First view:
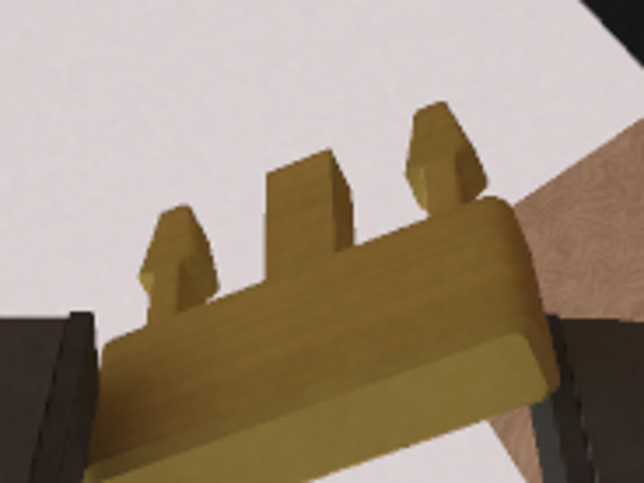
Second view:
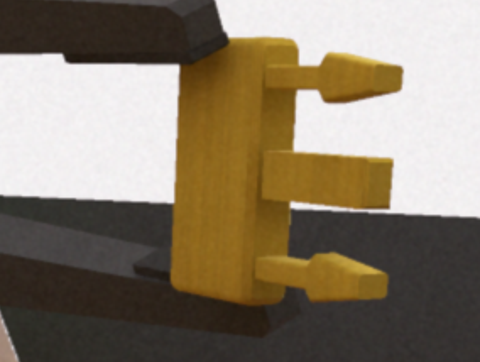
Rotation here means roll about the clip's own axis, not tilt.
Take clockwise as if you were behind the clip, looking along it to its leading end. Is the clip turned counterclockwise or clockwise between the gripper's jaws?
Counterclockwise

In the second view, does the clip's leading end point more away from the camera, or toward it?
Toward

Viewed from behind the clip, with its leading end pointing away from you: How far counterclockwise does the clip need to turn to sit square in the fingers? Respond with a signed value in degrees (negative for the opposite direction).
-24

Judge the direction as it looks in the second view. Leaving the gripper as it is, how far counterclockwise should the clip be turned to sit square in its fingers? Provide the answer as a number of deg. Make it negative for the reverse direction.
+24
